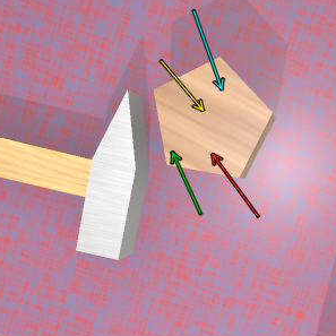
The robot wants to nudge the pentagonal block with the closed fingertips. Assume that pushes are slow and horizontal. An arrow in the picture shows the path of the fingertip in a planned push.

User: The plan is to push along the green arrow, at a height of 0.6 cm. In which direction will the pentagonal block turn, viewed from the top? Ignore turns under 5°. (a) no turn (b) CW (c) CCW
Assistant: b
